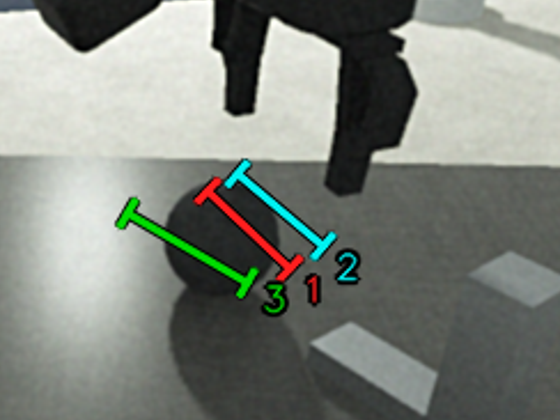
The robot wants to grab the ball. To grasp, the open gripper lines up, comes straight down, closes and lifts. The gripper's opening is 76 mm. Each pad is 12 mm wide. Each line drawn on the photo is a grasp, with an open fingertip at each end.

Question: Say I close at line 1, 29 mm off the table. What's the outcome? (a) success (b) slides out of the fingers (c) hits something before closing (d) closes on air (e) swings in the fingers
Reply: a
